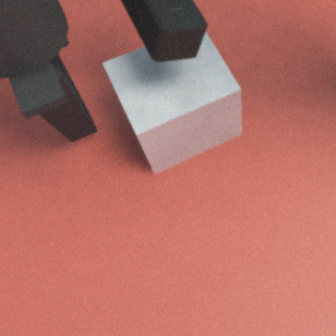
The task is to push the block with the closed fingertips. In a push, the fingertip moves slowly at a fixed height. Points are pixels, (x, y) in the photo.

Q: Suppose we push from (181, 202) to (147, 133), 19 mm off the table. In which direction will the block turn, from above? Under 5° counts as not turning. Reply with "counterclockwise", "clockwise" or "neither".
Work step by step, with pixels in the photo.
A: In the photo, it goes mostly up.
The center of mass is at (177, 101). Projected to the push's height, it's at (179, 108).
The push's line passes left of the center of mass.
Pushing up, left of the center of mass, turns it clockwise.
Answer: clockwise
